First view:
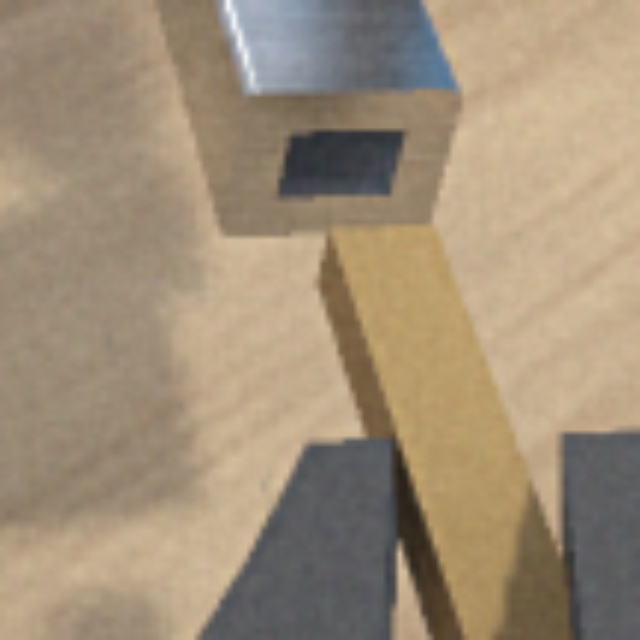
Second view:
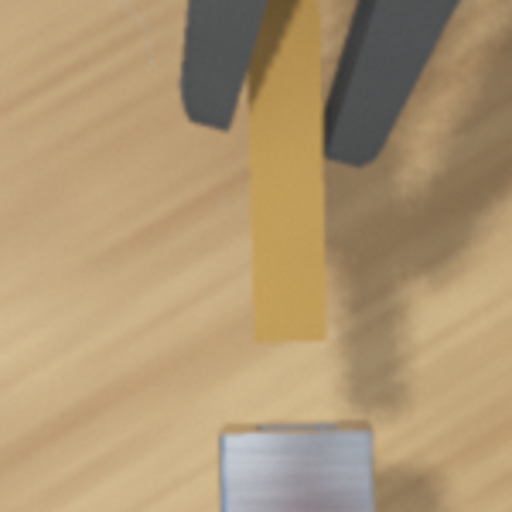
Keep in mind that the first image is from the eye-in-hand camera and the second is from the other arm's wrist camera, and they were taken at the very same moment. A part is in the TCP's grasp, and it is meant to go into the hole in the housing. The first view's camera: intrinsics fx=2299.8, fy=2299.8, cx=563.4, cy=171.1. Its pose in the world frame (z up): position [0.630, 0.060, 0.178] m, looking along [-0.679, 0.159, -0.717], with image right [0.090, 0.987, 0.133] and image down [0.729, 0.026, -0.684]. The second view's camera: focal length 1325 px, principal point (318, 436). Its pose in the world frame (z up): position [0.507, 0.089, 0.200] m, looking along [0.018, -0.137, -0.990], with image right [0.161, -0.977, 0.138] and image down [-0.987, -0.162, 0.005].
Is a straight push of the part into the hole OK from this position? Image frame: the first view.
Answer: Yes. It's lined up and straight, so push it straight in.
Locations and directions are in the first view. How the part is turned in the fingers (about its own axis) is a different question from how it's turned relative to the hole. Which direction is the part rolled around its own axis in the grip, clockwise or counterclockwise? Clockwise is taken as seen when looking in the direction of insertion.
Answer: Clockwise
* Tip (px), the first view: (375, 254)
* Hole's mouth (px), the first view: (341, 164)
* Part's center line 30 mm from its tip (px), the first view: (487, 573)
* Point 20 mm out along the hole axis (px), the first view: (406, 352)
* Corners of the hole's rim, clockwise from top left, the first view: (289, 132), (406, 130), (390, 195), (275, 197)
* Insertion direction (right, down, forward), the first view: [-0.29, -0.66, 0.70]
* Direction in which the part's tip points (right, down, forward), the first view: [-0.29, -0.65, 0.70]
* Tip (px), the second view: (290, 341)
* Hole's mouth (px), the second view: (296, 427)
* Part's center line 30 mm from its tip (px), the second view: (284, 68)
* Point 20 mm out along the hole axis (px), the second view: (292, 248)
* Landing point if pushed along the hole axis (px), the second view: (292, 426)
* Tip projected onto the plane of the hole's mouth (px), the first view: (345, 167)
